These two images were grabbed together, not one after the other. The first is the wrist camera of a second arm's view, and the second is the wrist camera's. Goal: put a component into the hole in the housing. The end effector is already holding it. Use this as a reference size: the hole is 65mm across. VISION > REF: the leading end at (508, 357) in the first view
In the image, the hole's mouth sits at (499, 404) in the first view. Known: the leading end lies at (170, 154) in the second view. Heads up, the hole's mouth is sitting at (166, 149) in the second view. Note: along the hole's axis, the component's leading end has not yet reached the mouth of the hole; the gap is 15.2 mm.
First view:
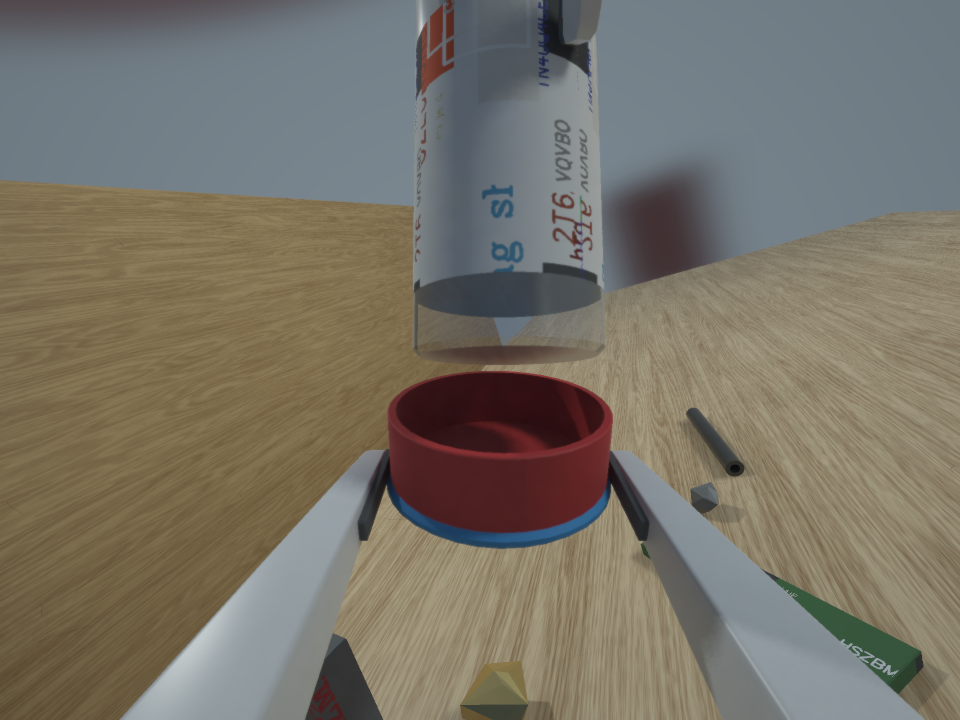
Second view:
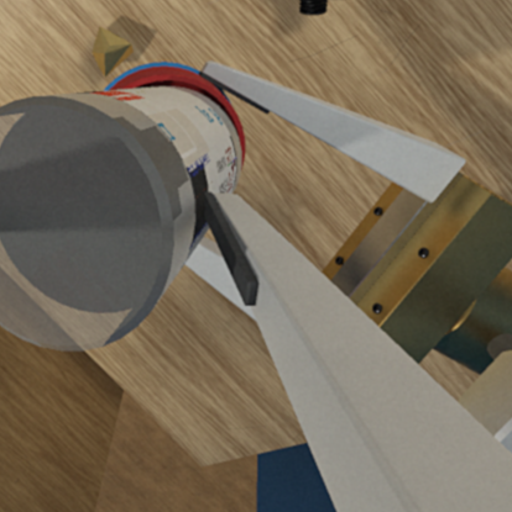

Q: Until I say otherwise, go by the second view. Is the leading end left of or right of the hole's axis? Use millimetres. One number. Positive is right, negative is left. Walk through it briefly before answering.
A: Leading end at (170, 154), hole at (166, 149)
Gap along the axis ≈ 15.2 mm
Pushed straight in, it lands at (166, 143)
Its miss has a component of 2.0 px right
Scale that way ≈ 2.22 px/mm
Offset = 2.0 / 2.22 = 0.9 mm
=> 0.9

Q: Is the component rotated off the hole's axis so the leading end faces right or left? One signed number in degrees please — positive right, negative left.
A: 15

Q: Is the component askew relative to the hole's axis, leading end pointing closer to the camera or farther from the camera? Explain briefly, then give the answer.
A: Leading end at (170, 154)
50 mm back along its center line: (136, 173)
If it were straight, that would be at (185, 203)
The difference has a component of 37.4 px closer to the camera
At about 2.75 px/mm, that's 37.4 / 2.75 = 13.6 mm
Its back end leans asin(13.6 / 50) = 16° that way, so its leading end points farther from the camera
=> farther

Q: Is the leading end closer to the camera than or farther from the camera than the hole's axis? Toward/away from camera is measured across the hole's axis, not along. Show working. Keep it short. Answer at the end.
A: The second view: leading end at (170, 154), hole at (166, 149)
The first view: leading end at (508, 357), hole at (499, 404)
Let g be the gap along the axis, d the offset away from the second view's camera, and s the offset to the right in the second view
s ≈ 0.9 mm
In the second view it looks 2.5 mm out along the axis: 0.33 g + 0.94 d = 2.5
In the first view it looks 14.7 mm out along the axis: 0.93 g - 0.29 d - 0.24 s = 14.7
Solving: g = 15.2 mm, d = -2.7 mm
=> closer
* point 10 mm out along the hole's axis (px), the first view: (499, 374)
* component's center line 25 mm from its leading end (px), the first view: (507, 278)
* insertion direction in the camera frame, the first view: [-0.01, 0.96, 0.29]
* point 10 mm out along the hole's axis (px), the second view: (168, 157)
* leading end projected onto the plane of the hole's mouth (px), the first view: (506, 402)

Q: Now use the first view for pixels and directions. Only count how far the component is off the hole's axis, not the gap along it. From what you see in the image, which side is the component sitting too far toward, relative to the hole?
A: The right

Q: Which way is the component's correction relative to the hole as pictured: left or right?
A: Left
